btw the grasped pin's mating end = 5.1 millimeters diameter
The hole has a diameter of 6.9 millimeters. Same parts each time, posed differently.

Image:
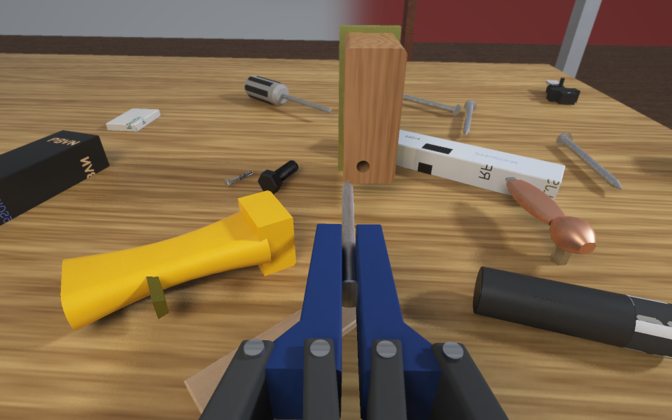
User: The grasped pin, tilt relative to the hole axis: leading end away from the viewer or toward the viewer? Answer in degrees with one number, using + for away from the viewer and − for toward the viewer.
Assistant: 0
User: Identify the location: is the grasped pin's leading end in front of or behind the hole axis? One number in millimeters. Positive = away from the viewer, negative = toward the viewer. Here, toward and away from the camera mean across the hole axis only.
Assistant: -1.4
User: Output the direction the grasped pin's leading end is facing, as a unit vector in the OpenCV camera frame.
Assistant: [0.02, -0.54, 0.84]
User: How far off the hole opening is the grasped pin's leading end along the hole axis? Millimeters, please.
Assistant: 16.5 mm

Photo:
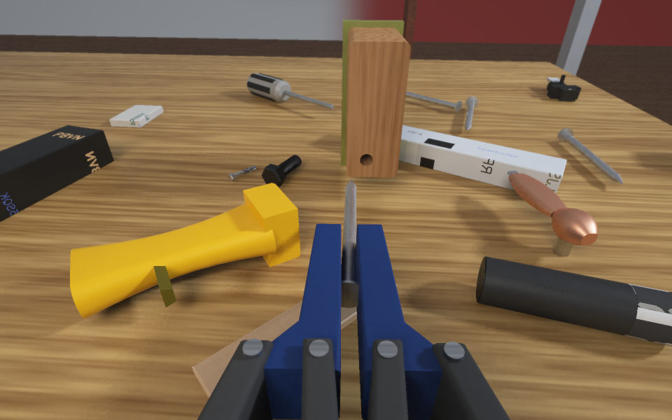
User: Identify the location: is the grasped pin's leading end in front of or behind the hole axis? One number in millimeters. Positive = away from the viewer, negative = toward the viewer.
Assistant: +0.1
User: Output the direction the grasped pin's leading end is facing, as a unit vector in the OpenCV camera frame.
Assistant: [0.05, -0.55, 0.84]
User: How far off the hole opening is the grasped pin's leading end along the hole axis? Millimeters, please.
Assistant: 20.0 mm

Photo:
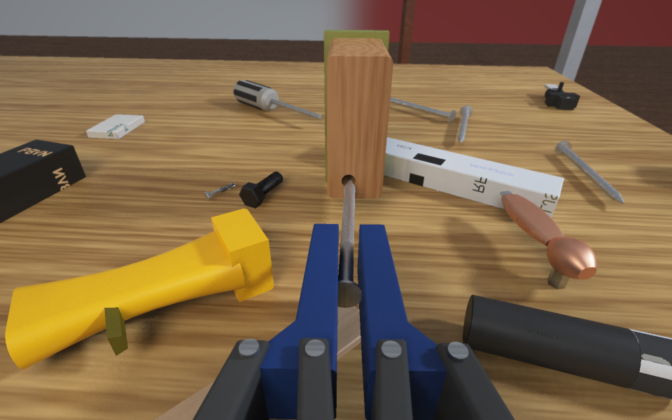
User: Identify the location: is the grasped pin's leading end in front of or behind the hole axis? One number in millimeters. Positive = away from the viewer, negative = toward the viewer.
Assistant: -1.5
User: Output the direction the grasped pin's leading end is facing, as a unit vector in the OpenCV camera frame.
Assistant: [0.05, -0.55, 0.84]
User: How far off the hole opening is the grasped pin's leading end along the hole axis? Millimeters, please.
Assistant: 2.1 mm

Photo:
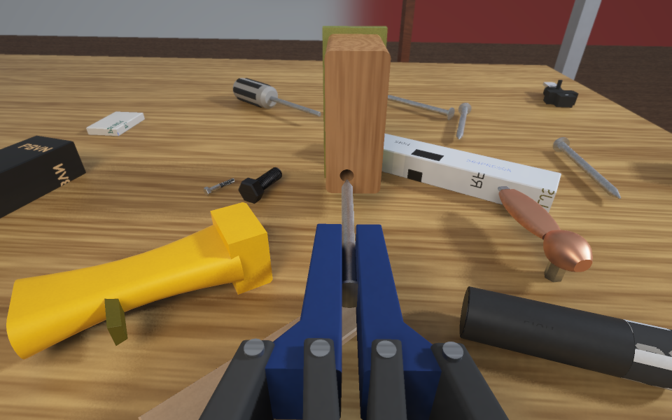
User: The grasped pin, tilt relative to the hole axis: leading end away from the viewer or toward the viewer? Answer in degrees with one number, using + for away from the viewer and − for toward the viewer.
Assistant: 0
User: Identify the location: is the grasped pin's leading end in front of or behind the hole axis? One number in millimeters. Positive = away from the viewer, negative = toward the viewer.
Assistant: 0.0
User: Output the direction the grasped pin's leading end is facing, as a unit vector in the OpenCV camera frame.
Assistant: [0.01, -0.55, 0.84]
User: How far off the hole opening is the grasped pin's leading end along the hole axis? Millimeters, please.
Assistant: 4.6 mm

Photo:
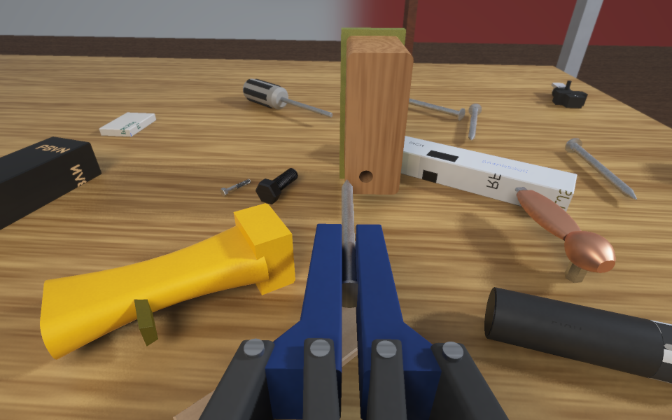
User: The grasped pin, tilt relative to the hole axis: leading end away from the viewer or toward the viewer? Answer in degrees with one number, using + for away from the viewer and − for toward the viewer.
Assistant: 0
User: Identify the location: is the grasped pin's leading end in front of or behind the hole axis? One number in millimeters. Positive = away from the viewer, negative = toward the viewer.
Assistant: -1.7
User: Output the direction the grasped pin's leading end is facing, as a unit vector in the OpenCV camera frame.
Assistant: [0.01, -0.55, 0.84]
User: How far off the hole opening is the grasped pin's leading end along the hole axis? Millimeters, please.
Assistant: 5.2 mm

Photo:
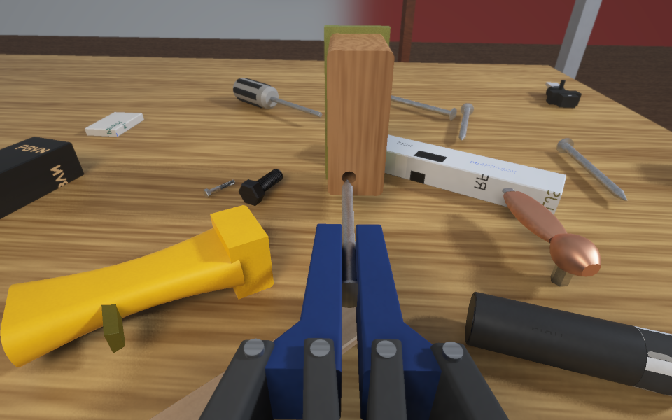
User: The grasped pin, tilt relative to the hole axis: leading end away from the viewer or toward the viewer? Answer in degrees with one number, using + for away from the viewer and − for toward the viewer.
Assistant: 0
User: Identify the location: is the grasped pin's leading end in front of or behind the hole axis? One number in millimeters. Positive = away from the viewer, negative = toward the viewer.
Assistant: +0.6
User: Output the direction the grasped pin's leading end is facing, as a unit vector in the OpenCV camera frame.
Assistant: [0.01, -0.55, 0.84]
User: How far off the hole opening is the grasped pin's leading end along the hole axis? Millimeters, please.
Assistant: 1.3 mm

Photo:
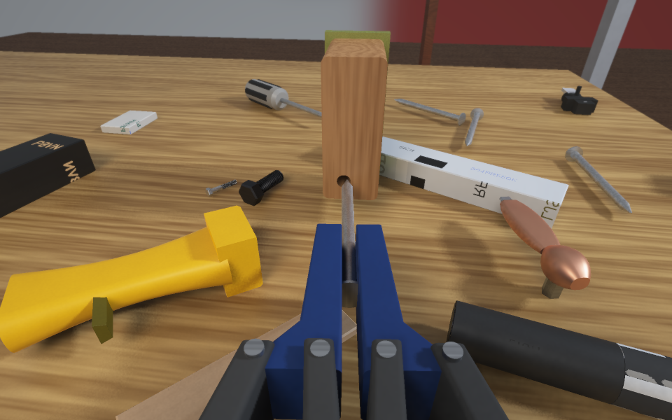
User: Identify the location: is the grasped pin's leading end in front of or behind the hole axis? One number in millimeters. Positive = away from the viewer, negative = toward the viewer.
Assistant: -1.9
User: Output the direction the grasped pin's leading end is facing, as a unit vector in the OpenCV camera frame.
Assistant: [0.01, -0.55, 0.84]
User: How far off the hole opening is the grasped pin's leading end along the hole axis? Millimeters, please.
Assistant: 1.8 mm

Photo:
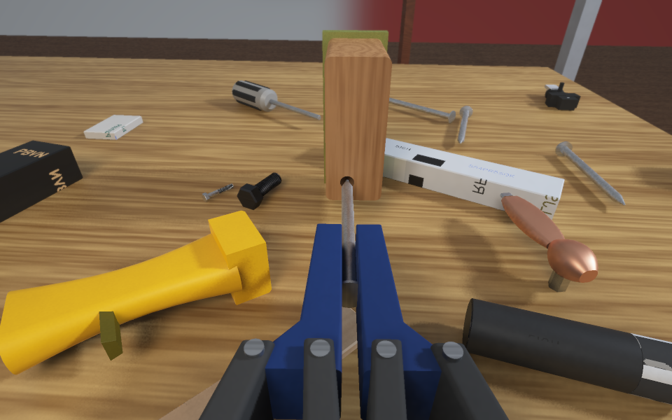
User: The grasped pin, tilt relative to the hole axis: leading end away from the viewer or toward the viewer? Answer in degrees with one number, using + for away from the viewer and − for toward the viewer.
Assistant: 0
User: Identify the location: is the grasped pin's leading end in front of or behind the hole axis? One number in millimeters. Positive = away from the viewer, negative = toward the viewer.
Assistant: -1.4
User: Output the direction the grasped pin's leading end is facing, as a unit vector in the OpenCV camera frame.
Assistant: [0.01, -0.55, 0.84]
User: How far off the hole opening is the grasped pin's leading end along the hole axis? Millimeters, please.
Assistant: 0.2 mm
